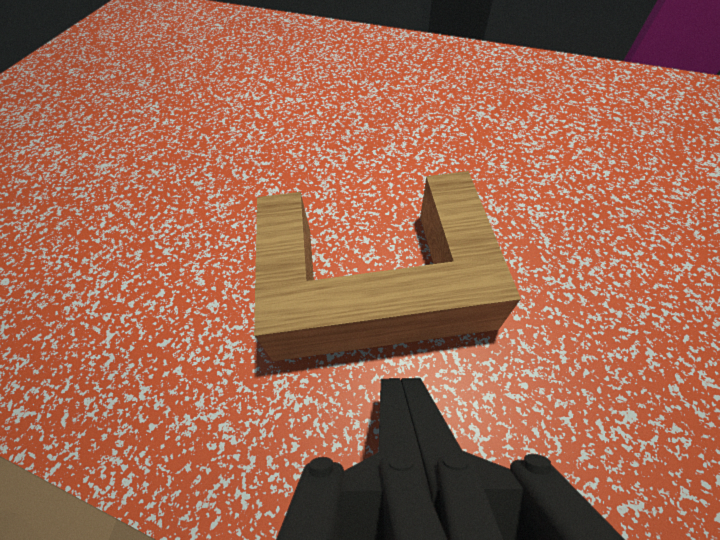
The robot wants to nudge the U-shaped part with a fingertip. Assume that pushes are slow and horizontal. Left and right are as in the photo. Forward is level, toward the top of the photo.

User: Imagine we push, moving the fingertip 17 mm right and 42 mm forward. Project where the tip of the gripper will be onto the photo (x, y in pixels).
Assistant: [436, 302]

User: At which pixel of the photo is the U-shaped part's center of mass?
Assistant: [377, 275]

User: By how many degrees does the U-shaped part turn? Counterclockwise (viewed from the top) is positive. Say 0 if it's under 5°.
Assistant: 19

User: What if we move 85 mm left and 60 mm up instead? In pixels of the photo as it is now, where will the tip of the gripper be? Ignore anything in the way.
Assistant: [36, 355]

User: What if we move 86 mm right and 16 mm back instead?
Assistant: [670, 459]
